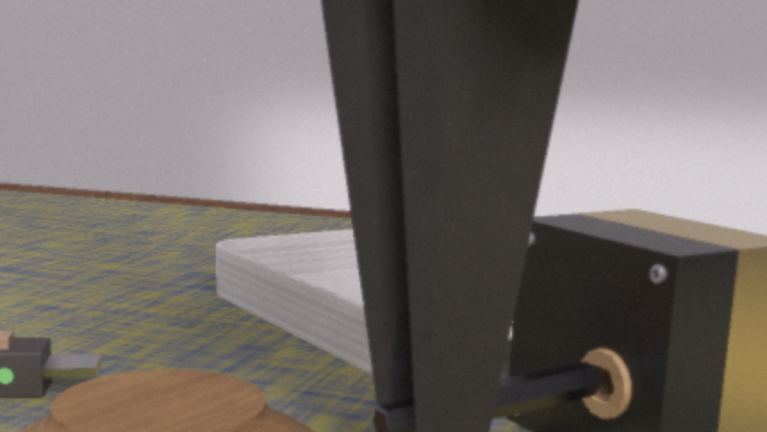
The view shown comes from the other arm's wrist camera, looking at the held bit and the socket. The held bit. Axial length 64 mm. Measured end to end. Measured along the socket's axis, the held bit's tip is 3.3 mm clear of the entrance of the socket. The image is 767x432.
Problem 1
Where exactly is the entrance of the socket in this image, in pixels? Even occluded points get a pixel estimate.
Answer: (600, 384)
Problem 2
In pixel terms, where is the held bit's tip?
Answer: (592, 378)
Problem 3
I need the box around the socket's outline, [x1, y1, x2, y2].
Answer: [588, 366, 613, 402]
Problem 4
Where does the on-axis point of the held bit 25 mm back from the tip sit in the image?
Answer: (515, 395)
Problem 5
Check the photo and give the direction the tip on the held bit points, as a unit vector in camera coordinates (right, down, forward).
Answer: [0.89, -0.15, 0.43]
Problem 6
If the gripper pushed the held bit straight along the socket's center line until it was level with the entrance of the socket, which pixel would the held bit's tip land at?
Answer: (601, 376)
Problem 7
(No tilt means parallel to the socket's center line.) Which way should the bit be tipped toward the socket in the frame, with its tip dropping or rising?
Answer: dropping
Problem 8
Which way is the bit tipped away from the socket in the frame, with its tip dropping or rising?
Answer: rising
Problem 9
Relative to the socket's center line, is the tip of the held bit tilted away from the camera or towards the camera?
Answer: Towards
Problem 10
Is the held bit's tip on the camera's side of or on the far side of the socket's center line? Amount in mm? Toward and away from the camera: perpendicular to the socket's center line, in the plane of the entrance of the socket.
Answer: 1 mm to the camera's side
